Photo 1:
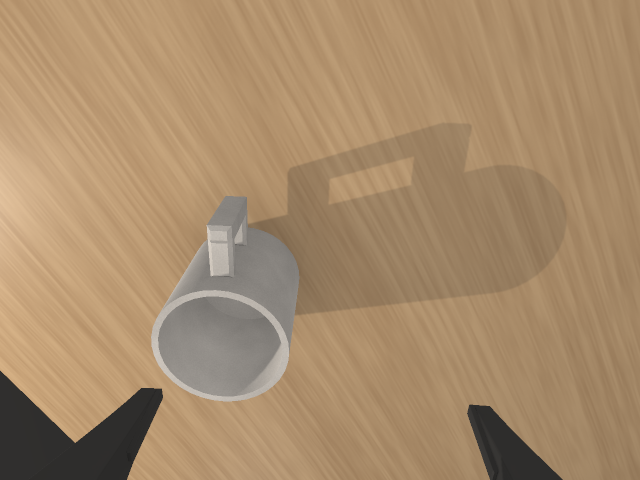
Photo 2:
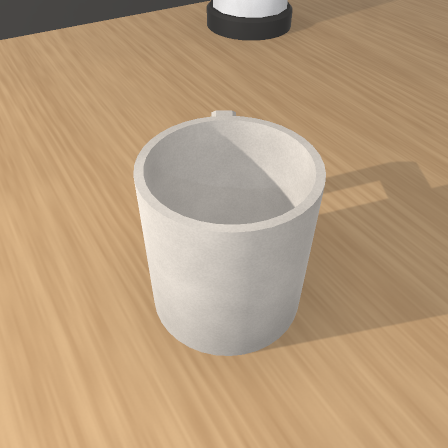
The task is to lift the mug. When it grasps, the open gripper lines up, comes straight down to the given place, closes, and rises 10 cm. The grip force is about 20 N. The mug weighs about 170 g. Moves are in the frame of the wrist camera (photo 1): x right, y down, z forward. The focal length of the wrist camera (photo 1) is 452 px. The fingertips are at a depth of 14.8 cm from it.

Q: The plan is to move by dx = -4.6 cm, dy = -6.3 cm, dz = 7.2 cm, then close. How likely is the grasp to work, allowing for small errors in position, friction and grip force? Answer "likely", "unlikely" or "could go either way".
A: could go either way

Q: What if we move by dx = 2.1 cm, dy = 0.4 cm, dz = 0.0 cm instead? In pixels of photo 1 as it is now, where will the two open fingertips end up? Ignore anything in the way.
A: (227, 404) and (532, 420)

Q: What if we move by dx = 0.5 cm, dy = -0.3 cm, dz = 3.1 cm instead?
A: (202, 357) and (454, 370)

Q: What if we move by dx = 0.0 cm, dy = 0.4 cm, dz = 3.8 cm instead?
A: (195, 370) and (437, 382)

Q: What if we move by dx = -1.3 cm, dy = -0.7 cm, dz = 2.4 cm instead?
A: (150, 352) and (412, 365)

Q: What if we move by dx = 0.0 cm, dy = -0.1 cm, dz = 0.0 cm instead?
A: (162, 388) and (467, 404)

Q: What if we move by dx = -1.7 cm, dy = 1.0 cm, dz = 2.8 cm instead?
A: (144, 394) and (400, 408)

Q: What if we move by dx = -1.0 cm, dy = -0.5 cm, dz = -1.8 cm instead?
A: (107, 395) and (454, 413)

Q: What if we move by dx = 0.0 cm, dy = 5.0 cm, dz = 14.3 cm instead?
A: (240, 394) and (394, 402)
